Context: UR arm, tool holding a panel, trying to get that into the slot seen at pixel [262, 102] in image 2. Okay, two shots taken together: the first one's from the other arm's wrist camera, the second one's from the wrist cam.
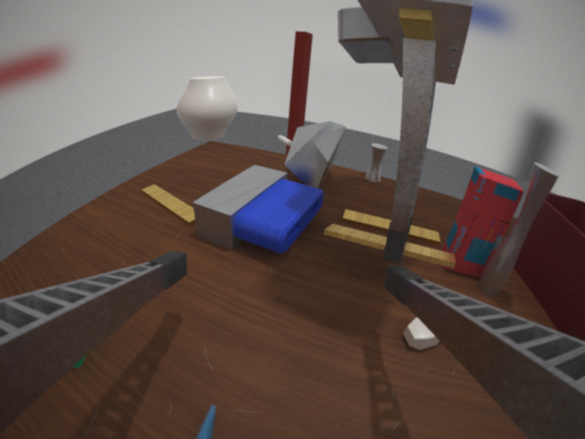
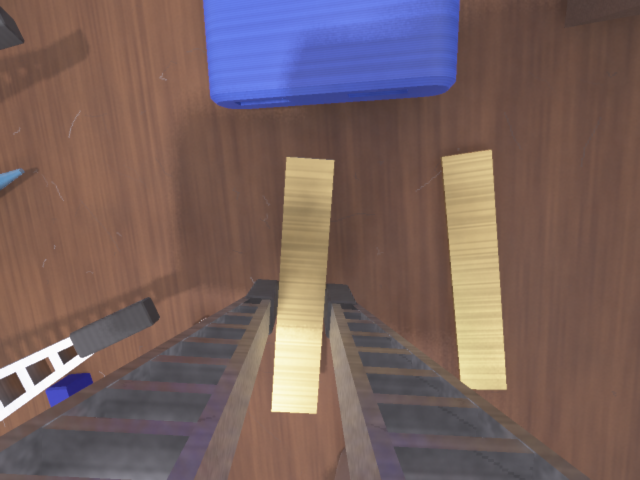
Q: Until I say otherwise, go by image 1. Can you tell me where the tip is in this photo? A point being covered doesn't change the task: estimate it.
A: (328, 228)
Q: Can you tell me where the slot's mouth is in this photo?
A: (294, 230)
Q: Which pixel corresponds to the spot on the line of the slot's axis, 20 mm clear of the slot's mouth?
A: (322, 239)
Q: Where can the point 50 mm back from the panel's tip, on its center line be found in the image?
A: (398, 246)
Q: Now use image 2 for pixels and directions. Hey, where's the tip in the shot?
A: (310, 158)
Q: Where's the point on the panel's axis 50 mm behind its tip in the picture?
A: (301, 305)
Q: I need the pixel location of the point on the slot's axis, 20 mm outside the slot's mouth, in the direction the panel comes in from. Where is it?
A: (265, 163)
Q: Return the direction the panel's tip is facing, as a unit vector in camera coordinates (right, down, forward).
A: [0.07, -0.99, -0.09]
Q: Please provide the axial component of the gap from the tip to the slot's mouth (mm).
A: 19 mm
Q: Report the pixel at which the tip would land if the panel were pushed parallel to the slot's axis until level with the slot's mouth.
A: (308, 99)
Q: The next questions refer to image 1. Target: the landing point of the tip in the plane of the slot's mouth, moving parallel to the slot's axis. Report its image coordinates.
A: (303, 221)
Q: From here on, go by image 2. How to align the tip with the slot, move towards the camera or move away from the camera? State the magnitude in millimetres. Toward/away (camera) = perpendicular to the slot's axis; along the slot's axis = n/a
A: Away, 4 mm
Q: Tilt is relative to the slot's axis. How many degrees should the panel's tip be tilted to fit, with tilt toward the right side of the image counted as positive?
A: -5.5°
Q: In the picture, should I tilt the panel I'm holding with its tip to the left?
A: Yes
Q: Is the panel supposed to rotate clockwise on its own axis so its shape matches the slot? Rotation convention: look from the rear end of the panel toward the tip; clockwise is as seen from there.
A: No
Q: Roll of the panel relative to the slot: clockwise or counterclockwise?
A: Clockwise
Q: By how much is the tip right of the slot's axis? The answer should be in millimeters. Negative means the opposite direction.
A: 15
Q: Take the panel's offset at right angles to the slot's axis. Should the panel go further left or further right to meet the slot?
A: left
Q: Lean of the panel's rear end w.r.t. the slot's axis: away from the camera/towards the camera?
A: Towards
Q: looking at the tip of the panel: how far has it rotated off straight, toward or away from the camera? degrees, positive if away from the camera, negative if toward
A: +5.0°
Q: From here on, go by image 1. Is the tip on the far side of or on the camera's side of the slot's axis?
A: Far side
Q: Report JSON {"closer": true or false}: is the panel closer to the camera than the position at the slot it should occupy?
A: {"closer": false}
